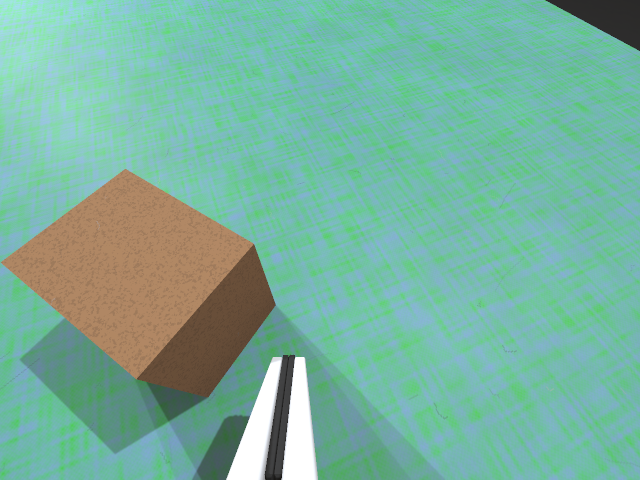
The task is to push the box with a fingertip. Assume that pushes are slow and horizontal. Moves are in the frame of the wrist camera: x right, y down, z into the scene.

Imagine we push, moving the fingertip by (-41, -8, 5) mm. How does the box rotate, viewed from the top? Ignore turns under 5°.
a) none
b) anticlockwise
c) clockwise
c

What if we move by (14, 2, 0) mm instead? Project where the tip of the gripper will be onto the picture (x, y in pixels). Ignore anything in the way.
(331, 377)

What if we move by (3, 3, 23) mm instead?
(303, 352)
